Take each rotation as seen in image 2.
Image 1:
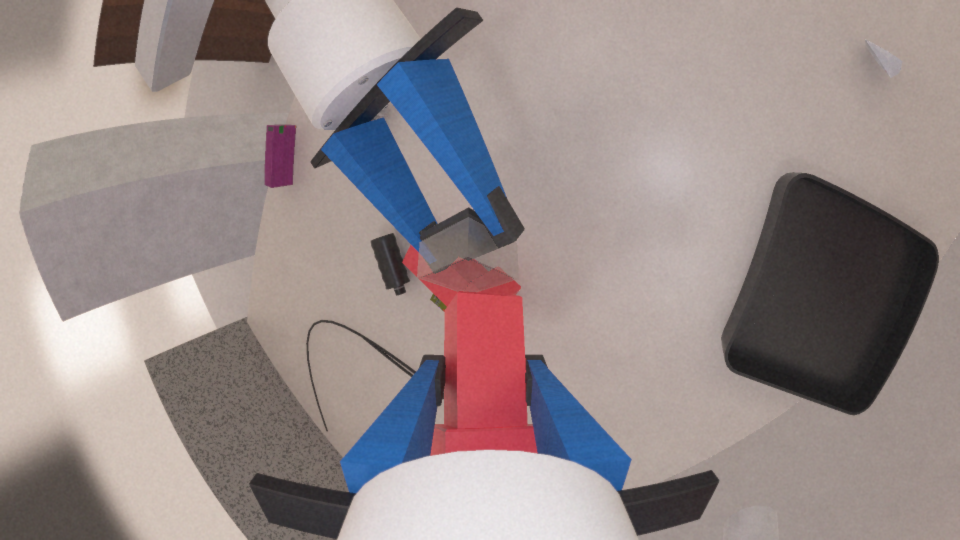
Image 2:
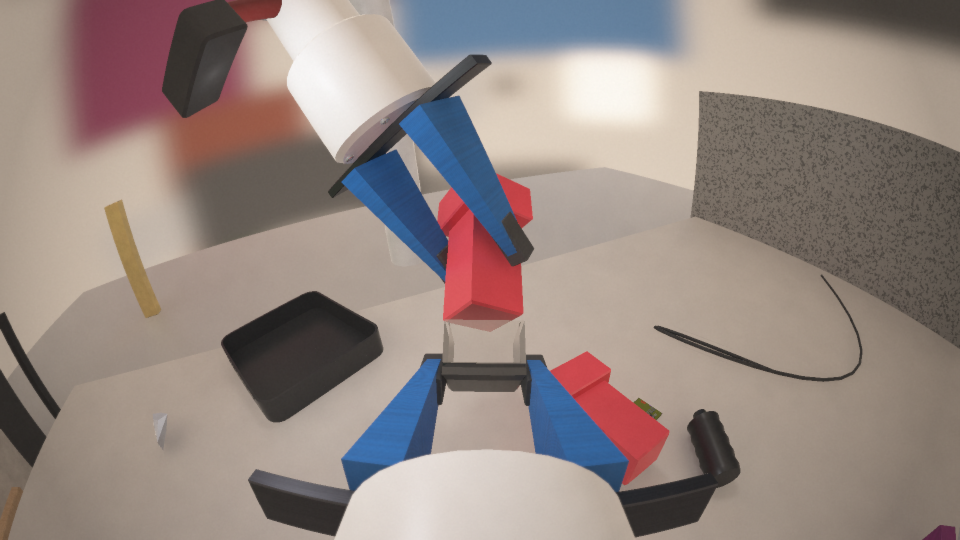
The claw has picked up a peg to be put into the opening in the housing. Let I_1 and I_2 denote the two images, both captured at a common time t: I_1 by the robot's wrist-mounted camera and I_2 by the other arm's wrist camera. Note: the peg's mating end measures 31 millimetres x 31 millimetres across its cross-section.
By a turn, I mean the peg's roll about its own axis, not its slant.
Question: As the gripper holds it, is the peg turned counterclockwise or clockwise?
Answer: Counterclockwise
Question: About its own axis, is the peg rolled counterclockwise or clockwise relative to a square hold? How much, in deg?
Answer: Counterclockwise, 16°
